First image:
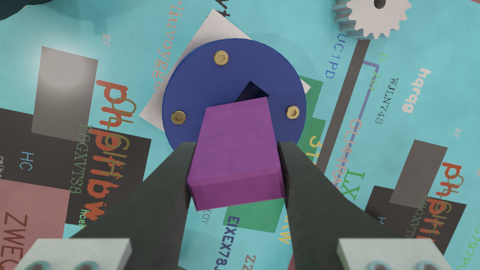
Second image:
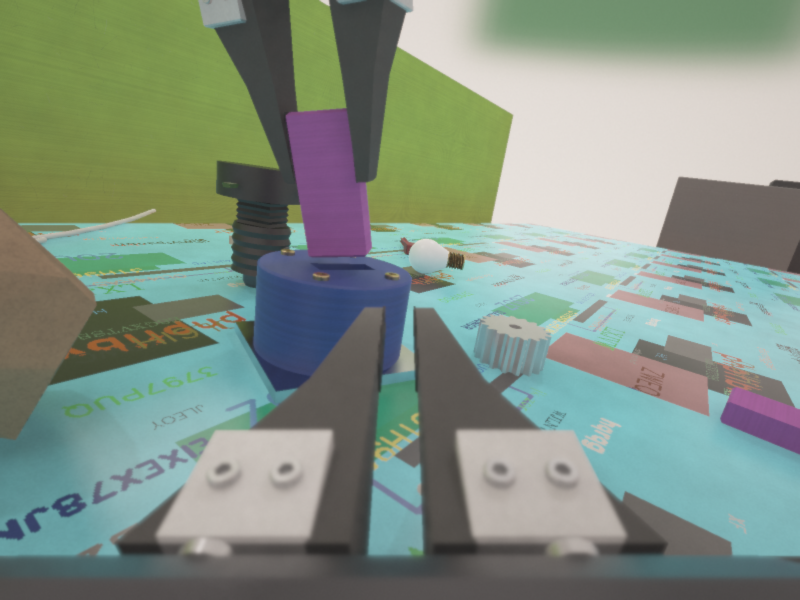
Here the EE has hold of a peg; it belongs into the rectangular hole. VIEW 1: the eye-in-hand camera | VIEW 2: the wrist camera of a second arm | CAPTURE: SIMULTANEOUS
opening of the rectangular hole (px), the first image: (242,112)
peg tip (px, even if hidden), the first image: (238,112)
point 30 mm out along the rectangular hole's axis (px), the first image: (254,127)
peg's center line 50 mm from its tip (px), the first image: (237,172)
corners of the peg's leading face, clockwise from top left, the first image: (210,108), (264,98), (267,116), (214,125)
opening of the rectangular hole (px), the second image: (343,266)
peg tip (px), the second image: (341,254)
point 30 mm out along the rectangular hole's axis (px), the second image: (350,200)
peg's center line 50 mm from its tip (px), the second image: (326,138)
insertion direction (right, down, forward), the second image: [-0.15, 0.95, 0.28]
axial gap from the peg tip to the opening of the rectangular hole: 5.2 mm
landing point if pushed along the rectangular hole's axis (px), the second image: (340,265)
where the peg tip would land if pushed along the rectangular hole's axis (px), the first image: (237,110)
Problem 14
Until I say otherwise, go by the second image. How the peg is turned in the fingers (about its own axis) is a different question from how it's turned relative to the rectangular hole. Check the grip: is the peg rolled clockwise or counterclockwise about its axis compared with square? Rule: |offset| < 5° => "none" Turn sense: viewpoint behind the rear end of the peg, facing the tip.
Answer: counterclockwise
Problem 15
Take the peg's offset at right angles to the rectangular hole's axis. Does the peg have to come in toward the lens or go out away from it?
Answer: in
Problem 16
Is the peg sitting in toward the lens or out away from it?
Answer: out
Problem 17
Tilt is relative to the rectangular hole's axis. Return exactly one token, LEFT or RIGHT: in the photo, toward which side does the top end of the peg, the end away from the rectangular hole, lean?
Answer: LEFT
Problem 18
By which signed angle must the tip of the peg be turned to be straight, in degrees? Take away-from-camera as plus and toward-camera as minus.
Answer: -5.4°
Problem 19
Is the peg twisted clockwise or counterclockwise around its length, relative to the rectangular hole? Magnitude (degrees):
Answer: clockwise, 41.1°
